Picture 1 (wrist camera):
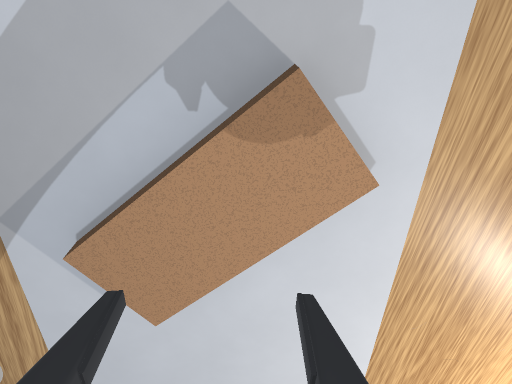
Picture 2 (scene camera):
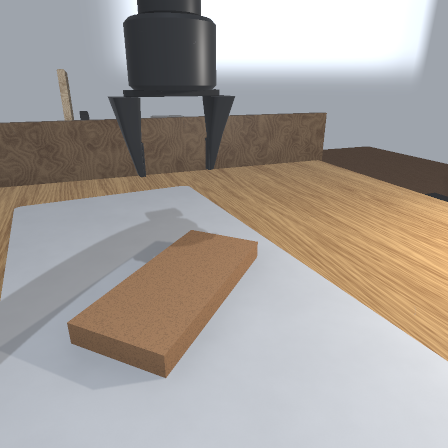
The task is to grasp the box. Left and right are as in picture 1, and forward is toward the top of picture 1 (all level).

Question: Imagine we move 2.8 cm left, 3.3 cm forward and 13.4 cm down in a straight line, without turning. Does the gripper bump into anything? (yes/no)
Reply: yes
